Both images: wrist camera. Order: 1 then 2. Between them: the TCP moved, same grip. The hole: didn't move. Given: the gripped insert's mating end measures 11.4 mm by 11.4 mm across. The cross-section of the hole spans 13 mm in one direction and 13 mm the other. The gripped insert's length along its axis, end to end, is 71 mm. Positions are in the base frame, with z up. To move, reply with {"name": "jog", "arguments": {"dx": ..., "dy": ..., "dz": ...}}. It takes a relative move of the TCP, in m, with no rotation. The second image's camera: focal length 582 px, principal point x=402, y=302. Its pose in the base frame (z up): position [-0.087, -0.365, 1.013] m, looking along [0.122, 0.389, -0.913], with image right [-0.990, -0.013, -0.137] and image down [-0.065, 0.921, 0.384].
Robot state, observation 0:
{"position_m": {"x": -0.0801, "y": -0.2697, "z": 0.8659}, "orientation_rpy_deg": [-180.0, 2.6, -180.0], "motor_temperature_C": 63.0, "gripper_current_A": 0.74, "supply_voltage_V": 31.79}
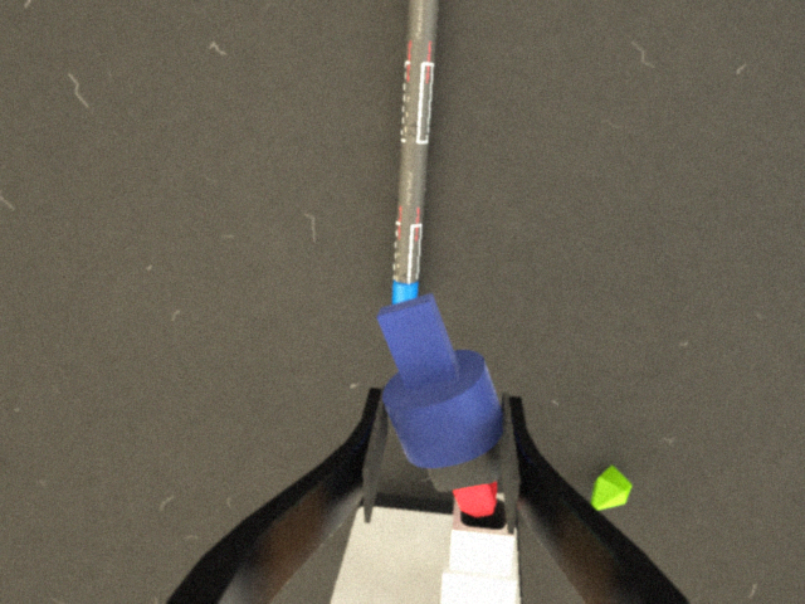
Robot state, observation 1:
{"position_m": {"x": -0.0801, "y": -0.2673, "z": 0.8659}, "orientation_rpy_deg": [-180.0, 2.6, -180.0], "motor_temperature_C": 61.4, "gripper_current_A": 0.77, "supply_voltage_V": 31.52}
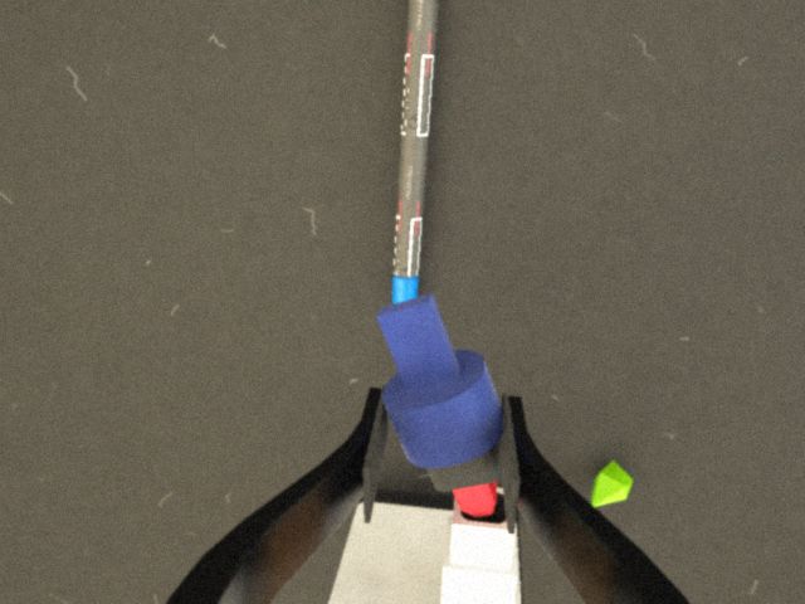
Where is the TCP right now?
{"x": -0.0801, "y": -0.2673, "z": 0.8659}
